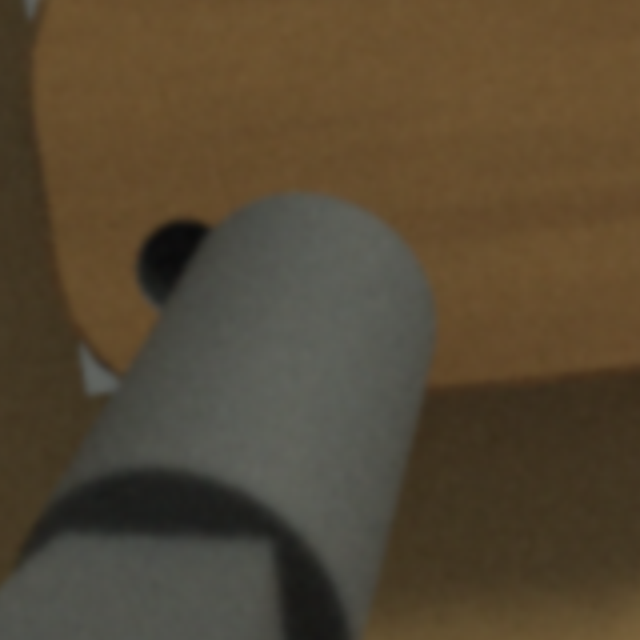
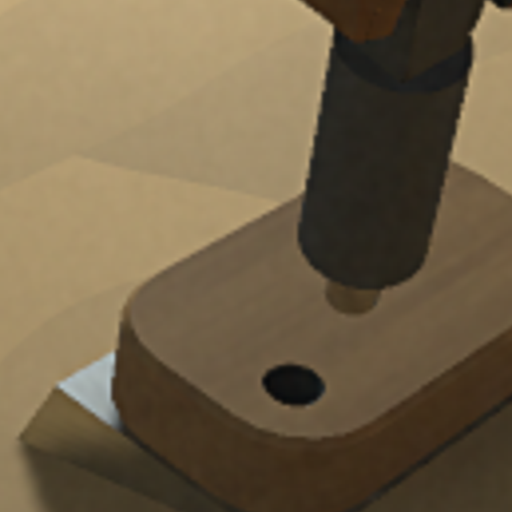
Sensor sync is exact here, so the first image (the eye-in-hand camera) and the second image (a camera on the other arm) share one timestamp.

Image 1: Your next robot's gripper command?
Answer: Swing the gripped insert's rear end 6° to the right and 9° nearer to the camera, pivoting on its leading end. Shift the gripped insert 9 mm to the left and 6 mm further from the camera. Then push it straight in.
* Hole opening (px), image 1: (186, 270)
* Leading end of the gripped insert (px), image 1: (336, 247)
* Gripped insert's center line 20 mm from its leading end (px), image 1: (274, 397)
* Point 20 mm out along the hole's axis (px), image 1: (146, 374)
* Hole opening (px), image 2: (293, 384)
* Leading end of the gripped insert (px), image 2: (351, 295)
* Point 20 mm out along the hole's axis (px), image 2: (321, 245)
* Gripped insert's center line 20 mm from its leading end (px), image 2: (376, 177)
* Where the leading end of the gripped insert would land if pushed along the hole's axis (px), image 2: (343, 335)
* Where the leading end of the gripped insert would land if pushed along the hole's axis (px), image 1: (339, 221)
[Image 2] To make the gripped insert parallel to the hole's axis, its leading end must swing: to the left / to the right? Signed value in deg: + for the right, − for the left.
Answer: 0
